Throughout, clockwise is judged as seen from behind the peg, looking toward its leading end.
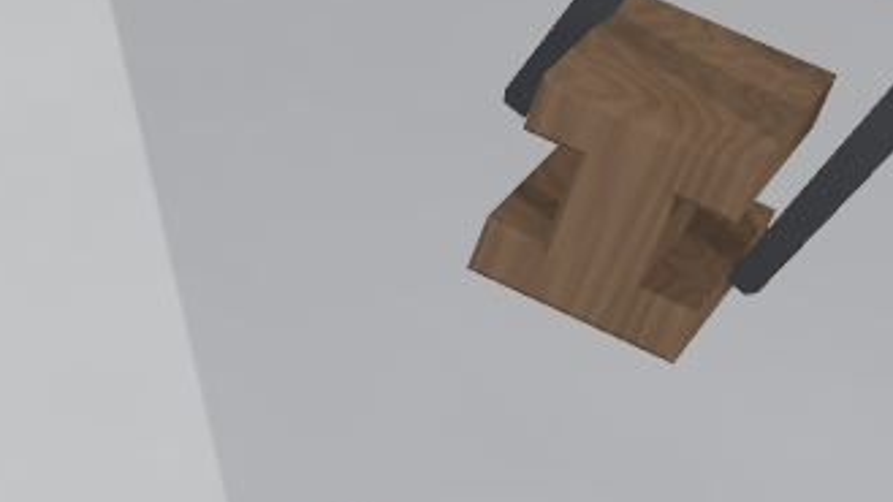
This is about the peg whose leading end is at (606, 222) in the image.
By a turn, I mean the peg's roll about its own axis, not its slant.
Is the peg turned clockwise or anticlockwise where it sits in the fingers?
Clockwise
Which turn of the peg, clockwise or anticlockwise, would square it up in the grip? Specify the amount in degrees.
16° anticlockwise
